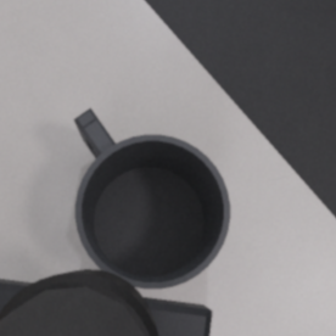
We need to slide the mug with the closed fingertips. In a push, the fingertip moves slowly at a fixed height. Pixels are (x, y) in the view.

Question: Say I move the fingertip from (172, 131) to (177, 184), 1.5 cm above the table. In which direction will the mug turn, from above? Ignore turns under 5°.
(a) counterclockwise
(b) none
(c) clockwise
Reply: c
